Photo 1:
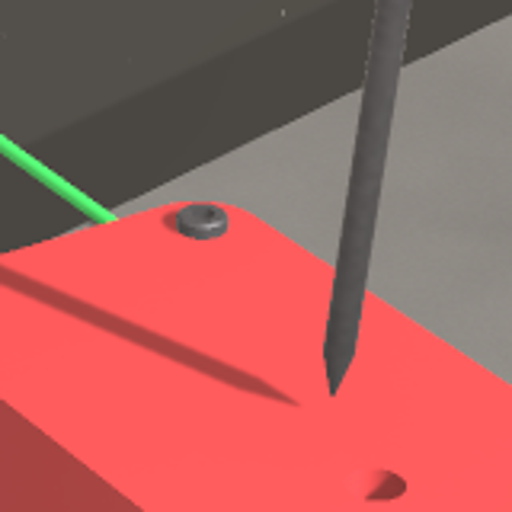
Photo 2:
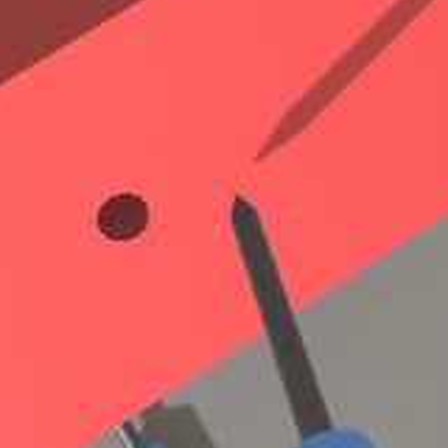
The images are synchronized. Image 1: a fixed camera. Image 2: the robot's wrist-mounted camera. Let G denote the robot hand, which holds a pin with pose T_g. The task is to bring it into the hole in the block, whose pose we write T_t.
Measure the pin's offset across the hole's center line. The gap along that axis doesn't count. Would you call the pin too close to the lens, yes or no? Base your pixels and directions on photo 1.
No
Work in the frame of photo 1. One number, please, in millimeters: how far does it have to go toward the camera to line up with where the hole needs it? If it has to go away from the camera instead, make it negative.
+10.2 mm
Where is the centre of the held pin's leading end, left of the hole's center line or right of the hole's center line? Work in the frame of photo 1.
left
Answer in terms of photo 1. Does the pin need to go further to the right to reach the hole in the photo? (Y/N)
Y
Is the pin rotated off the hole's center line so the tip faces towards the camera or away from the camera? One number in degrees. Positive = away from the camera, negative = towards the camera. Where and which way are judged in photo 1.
0
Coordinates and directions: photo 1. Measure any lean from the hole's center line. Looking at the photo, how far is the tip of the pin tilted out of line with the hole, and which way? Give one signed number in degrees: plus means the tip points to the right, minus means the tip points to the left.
-5°
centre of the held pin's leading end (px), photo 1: (332, 394)
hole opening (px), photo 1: (375, 484)
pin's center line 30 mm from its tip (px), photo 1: (381, 79)
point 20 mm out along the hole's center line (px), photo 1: (386, 271)
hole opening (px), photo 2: (123, 217)
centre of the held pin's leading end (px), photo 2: (236, 195)
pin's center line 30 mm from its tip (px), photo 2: (300, 384)
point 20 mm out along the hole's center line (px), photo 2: (154, 319)
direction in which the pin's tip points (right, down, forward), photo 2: [-0.31, -0.38, 0.87]
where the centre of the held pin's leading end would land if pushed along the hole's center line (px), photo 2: (232, 185)
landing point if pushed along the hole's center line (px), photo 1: (331, 418)
